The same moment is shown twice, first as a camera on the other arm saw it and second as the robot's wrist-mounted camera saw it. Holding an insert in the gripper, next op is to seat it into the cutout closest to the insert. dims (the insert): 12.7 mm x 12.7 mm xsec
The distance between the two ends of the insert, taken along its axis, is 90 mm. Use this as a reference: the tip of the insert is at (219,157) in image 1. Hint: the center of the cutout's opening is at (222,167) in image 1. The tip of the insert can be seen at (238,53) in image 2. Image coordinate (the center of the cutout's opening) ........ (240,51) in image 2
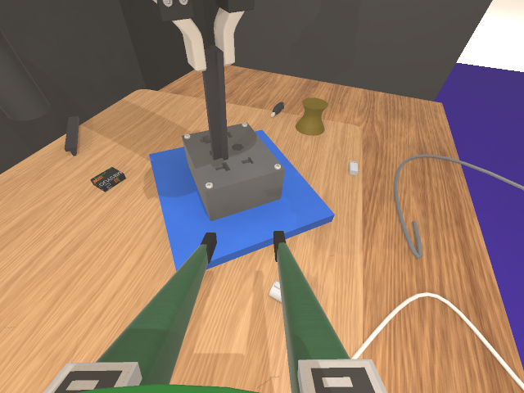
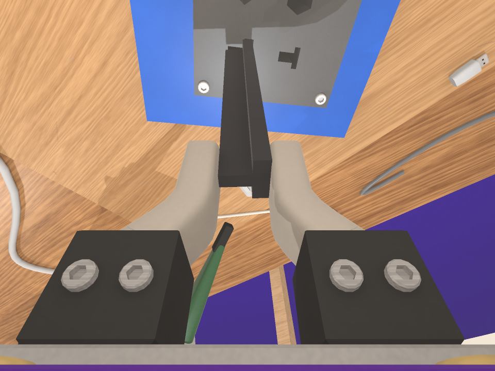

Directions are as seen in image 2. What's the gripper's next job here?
Swing the insert's rear end 4° toward the top of the picture, pivoting on its tip. Turn it 7° clockwise, as seen from its rear end. Shift the insert 1 mm right and 2 mm toward the bottom of the picture. Then push it straight in.

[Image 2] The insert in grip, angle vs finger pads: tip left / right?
Left
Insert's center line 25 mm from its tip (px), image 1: (217,134)
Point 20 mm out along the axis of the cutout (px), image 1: (220,150)
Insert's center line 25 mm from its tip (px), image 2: (239,74)
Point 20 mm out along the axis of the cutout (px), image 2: (240,63)
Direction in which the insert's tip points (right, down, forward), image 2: [-0.04, -0.70, 0.71]
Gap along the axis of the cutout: 11 mm
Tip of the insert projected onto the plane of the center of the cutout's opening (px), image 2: (238,47)
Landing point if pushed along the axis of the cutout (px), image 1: (220,166)

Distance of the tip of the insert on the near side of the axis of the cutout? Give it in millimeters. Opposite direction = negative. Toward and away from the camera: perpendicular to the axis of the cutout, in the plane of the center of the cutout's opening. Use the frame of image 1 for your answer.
-2

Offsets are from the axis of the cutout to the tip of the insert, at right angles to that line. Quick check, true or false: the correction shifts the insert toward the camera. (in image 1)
True

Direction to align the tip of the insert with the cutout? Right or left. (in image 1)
Right

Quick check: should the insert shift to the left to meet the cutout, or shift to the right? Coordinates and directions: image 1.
It should shift to the right.
